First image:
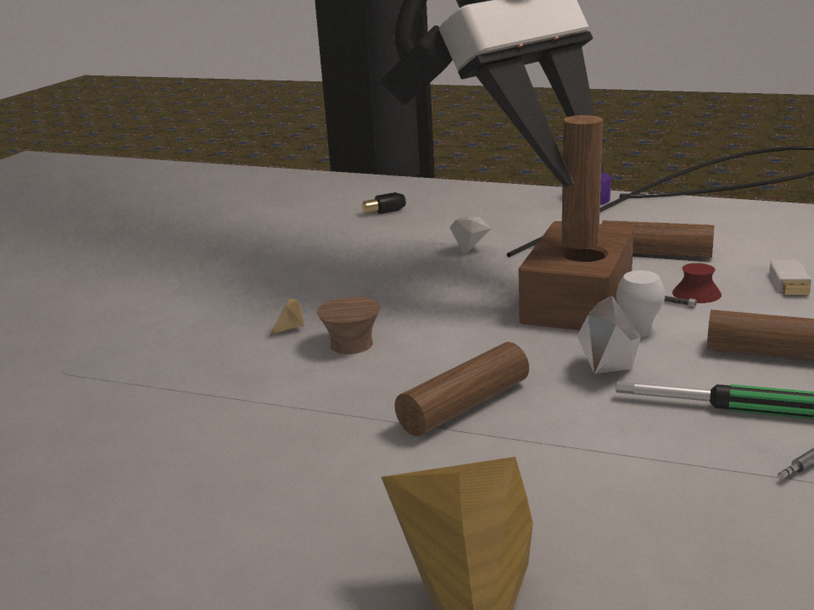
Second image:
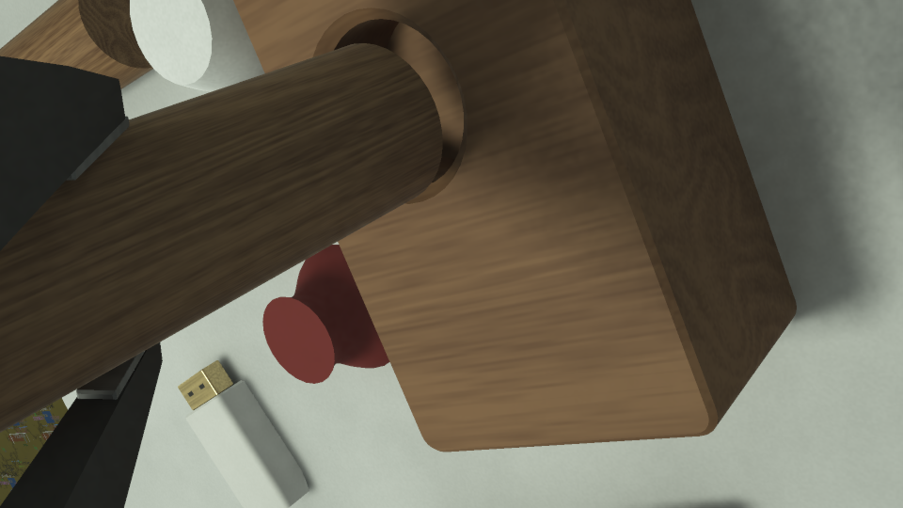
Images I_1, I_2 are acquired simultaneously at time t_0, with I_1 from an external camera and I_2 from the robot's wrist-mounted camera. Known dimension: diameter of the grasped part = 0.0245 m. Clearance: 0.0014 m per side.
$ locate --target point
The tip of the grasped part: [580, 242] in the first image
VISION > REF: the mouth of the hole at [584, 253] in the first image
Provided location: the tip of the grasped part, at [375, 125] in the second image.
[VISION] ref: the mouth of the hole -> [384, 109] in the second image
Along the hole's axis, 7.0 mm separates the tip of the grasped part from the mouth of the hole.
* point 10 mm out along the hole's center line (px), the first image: [584, 239]
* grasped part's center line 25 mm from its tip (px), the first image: [580, 206]
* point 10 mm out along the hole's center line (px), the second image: [342, 126]
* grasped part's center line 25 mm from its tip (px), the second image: [255, 179]
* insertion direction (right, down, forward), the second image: [0.56, -0.37, 0.74]
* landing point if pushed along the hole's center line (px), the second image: [403, 113]
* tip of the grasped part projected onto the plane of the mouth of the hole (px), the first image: [579, 252]

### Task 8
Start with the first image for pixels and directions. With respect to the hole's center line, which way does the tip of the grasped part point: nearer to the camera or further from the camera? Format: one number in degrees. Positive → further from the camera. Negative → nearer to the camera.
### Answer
0

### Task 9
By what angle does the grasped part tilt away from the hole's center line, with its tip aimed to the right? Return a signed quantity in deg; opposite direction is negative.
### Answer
0

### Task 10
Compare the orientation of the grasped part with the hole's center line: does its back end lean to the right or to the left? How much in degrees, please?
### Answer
0°

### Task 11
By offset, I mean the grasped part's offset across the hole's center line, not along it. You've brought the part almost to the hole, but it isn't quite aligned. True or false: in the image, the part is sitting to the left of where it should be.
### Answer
True

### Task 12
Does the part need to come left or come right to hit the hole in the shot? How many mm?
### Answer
Right, 3.0 mm

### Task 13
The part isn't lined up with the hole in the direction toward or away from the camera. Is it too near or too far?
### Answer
Too far

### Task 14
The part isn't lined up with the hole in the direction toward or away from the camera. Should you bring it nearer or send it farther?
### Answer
Nearer

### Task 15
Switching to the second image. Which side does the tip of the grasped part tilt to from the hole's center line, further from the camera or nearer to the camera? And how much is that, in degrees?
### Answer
0°

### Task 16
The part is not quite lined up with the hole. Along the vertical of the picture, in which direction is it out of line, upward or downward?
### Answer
Downward

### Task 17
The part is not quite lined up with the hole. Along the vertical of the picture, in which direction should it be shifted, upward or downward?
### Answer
Upward
